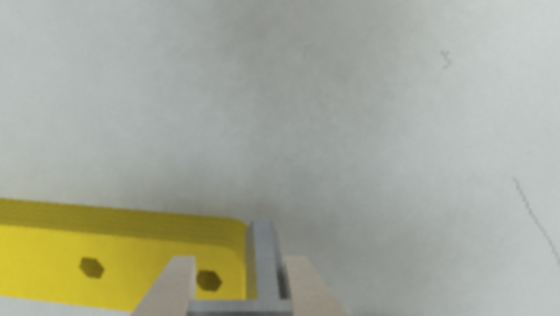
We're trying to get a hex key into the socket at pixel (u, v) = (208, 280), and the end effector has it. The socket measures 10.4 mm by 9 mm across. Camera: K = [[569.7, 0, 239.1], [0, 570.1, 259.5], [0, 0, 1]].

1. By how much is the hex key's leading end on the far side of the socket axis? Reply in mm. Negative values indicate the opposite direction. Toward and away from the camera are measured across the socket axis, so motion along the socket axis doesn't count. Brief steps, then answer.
Tip at (261, 231), socket at (208, 280)
Gap along the axis ≈ 8.3 mm
Pushed straight in, it lands at (265, 217)
Its miss has a component of 79.8 px nearer to the camera
Scale that way ≈ 2.45 px/mm
Offset = 79.8 / 2.45 = 32.6 mm
Answer: -32.6
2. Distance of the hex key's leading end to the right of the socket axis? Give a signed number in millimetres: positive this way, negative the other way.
9.9
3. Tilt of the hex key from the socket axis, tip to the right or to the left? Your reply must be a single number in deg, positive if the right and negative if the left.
-9
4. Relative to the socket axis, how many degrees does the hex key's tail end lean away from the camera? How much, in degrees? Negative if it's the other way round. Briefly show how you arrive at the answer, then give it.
Tip at (261, 231)
30 mm back along its center line: (265, 278)
If it were straight, that would be at (239, 292)
The difference has a component of 20.1 px nearer to the camera
At about 3.05 px/mm, that's 20.1 / 3.05 = 6.6 mm
Its tail end leans asin(6.6 / 30) = 13° that way, so its tip points further from the camera
Answer: -13
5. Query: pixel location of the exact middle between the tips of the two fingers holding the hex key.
(239, 270)
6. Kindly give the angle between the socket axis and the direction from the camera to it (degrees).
40°
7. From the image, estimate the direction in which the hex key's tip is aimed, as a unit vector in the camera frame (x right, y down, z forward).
[0.00, -0.44, 0.90]
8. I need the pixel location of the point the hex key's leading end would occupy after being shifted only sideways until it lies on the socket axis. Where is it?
(201, 295)
